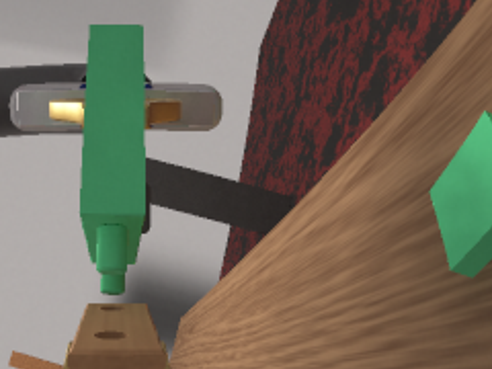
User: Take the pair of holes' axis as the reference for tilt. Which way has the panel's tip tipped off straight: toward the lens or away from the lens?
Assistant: Toward the lens, by 17.1°.
